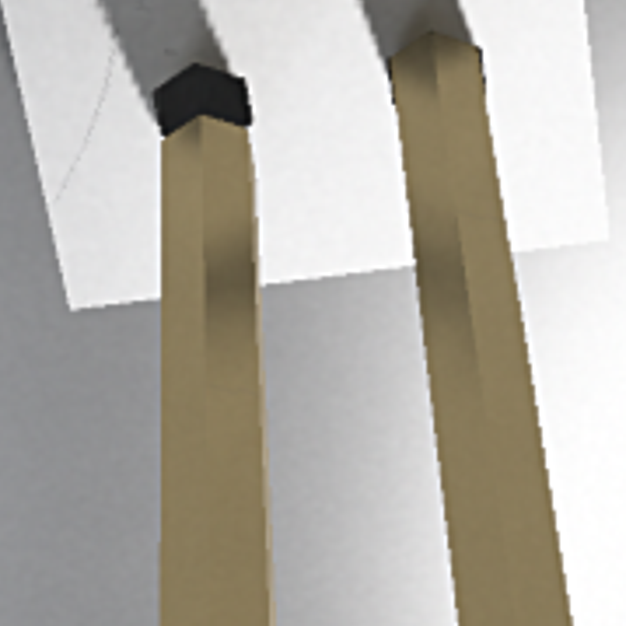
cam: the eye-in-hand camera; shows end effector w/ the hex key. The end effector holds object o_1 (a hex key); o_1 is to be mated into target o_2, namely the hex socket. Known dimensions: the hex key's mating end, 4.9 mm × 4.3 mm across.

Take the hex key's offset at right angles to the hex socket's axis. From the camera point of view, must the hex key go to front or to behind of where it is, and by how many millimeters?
To front, 1.5 mm

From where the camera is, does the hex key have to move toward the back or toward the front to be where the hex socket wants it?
front
